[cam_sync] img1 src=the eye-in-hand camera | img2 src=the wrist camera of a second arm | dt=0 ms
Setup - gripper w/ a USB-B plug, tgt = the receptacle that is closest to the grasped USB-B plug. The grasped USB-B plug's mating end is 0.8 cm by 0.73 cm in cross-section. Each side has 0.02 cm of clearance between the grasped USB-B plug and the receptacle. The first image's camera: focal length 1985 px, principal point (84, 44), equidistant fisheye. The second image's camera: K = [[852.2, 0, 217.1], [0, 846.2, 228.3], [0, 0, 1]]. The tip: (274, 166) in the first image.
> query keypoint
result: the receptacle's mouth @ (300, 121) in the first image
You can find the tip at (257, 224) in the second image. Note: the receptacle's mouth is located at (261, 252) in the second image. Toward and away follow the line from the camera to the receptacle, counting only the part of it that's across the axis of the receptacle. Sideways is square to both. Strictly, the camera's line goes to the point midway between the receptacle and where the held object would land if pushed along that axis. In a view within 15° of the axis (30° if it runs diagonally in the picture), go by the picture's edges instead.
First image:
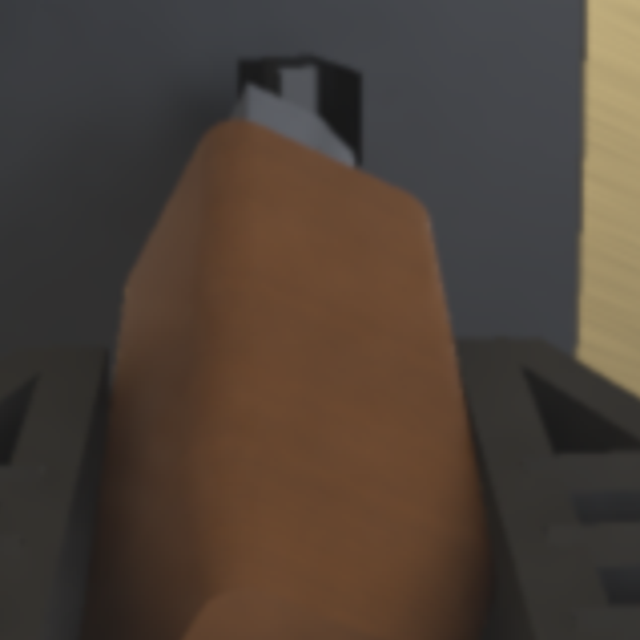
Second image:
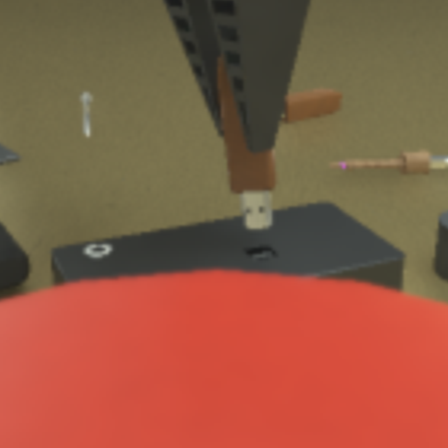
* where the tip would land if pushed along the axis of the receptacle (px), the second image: (257, 249)
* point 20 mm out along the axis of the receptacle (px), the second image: (262, 189)
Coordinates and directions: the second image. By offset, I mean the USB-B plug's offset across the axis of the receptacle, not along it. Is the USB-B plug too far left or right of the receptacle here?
left
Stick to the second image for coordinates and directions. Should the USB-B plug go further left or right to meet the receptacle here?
right
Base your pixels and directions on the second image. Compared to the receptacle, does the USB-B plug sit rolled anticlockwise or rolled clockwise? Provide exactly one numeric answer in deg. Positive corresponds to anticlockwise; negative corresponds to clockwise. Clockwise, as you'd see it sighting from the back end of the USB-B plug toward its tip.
-28
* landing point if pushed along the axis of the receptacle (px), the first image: (259, 126)
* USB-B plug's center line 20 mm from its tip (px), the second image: (251, 158)
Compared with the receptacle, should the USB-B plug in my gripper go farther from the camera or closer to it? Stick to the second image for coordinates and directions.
It should go closer to the camera.
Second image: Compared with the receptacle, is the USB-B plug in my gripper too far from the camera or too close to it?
It's too far from the camera.
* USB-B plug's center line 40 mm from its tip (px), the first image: (283, 558)
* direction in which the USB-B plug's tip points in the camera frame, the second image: [0.11, 0.93, 0.35]
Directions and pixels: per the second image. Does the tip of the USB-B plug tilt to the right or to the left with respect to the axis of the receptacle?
right
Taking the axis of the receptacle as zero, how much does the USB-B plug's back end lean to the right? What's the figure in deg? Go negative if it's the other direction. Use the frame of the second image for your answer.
-6
